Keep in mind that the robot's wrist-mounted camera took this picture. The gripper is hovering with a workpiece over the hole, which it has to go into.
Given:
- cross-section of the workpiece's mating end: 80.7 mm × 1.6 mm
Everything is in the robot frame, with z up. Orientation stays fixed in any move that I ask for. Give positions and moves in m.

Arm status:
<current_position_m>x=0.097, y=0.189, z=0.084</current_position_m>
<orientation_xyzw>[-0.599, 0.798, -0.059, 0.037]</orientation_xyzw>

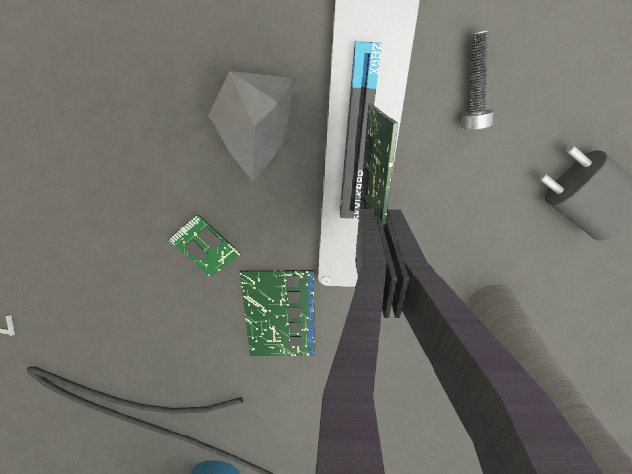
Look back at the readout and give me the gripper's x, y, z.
x=0.097, y=0.189, z=0.084
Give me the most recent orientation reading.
[-0.599, 0.798, -0.059, 0.037]
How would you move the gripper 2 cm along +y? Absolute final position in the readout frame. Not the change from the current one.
x=0.097, y=0.209, z=0.084
